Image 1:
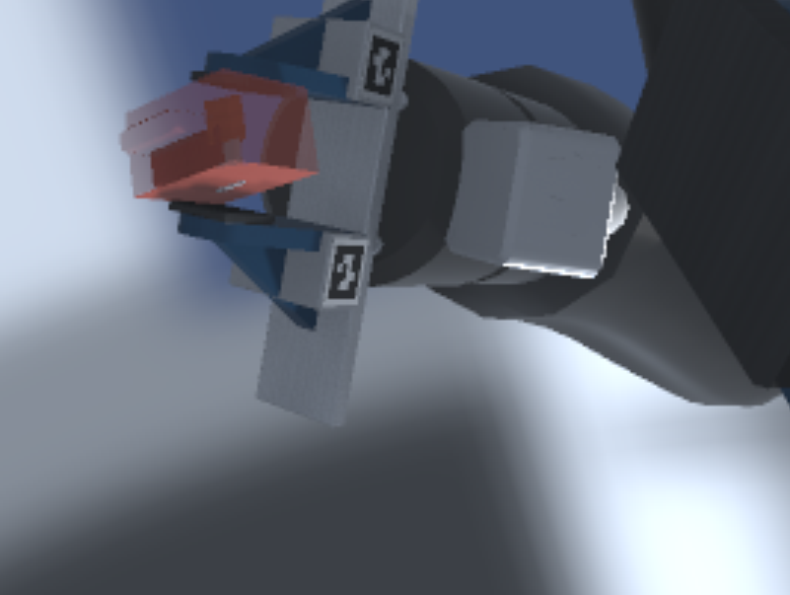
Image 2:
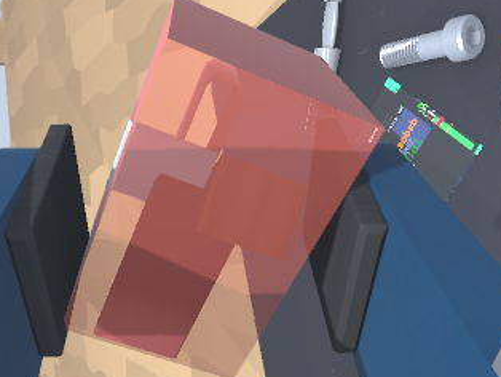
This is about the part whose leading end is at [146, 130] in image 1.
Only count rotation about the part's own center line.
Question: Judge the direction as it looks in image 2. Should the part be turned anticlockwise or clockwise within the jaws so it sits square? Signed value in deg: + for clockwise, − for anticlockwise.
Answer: -23
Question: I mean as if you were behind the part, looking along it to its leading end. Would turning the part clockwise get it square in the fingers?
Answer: no
